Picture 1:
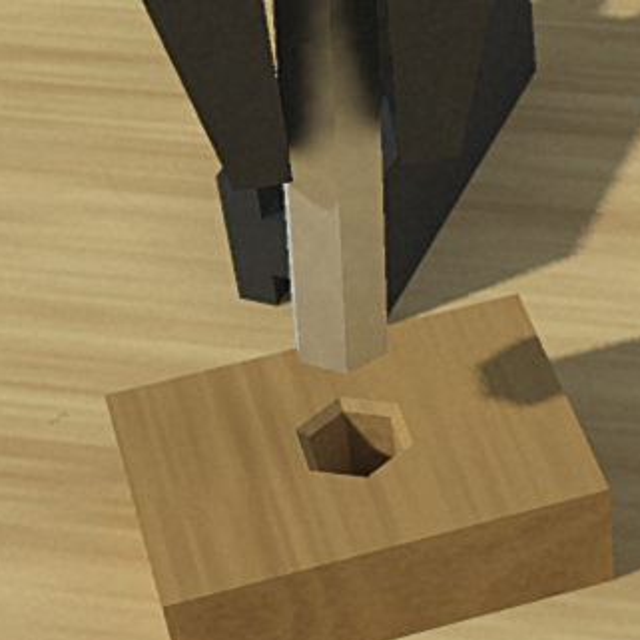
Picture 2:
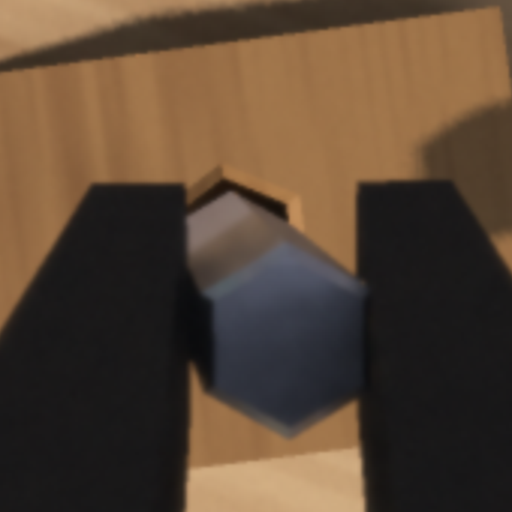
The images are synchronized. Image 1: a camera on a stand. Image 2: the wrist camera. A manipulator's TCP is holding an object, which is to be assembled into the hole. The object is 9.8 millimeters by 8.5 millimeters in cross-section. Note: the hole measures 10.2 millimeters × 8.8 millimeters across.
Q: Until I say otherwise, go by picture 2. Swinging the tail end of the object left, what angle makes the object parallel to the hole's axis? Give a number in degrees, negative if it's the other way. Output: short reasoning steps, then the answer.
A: Tip at (231, 262)
30 mm back along its center line: (265, 310)
If it were straight, that would be at (222, 314)
The difference has a component of 43.1 px right
At about 17.99 px/mm, that's 43.1 / 17.99 = 2.4 mm
Its tail end leans asin(2.4 / 30) = 5° that way, so its tip points left
Final answer: 5
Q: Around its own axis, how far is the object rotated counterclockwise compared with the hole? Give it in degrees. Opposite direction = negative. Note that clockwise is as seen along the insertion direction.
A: -7
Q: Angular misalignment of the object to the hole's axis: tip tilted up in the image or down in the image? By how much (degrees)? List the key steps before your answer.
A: Tip at (231, 262)
30 mm back along its center line: (265, 310)
If it were straight, that would be at (222, 314)
The difference has a component of 4.7 px up in the image
At about 17.97 px/mm, that's 4.7 / 17.97 = 0.3 mm
Its tail end leans asin(0.3 / 30) = 1° that way, so its tip points down in the image
Final answer: down, 1 deg
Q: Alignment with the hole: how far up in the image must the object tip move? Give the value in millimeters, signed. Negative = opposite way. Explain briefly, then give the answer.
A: Tip at (231, 262), hole at (232, 246)
Gap along the axis ≈ 12.5 mm
Pushed straight in, it lands at (234, 245)
Its miss has a component of 0.4 px up in the image
Scale that way ≈ 13.51 px/mm
Offset = 0.4 / 13.51 = 0.0 mm
Final answer: 0.0
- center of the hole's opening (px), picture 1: (354, 436)
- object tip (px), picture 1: (340, 345)
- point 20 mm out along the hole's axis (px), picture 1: (330, 287)
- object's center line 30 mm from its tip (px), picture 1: (328, 89)
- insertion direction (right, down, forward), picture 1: [0.05, 0.68, 0.73]
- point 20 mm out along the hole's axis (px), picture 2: (227, 273)
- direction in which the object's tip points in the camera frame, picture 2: [-0.05, 0.04, 1.00]
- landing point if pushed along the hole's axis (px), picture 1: (355, 436)
